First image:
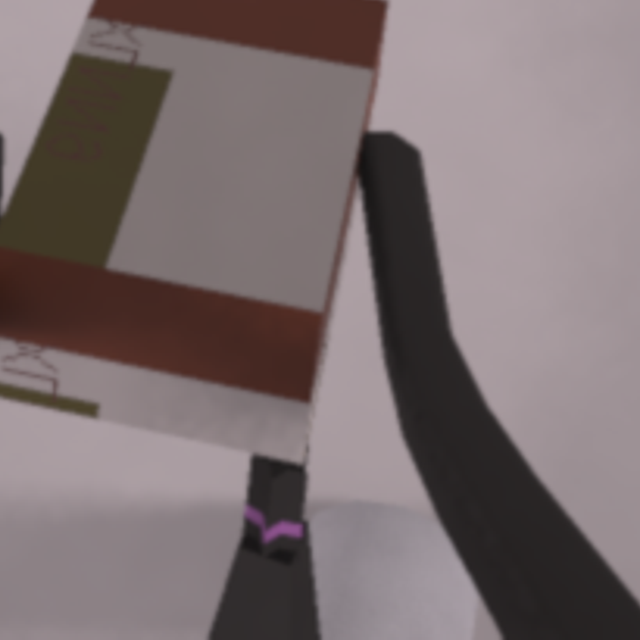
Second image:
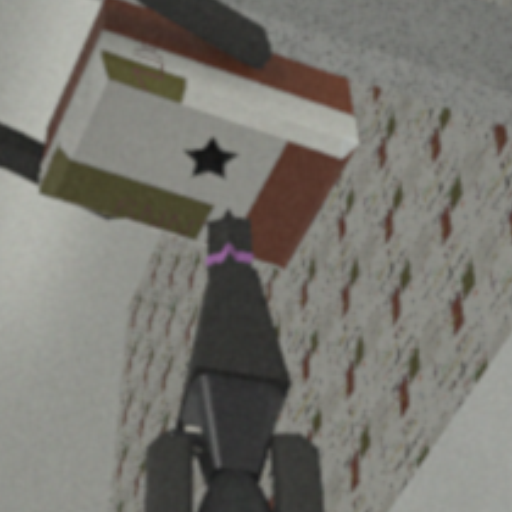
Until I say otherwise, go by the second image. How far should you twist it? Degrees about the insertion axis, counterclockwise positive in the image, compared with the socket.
-10

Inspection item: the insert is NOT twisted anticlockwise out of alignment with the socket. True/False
False

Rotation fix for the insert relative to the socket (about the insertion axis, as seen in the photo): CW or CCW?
CW

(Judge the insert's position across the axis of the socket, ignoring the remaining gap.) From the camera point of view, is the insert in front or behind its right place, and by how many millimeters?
In front, 4.8 mm

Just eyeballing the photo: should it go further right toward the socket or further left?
It should go further left.

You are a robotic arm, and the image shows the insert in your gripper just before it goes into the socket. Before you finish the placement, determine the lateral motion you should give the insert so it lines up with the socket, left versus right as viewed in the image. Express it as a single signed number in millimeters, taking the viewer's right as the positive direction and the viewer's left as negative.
-2.0 mm
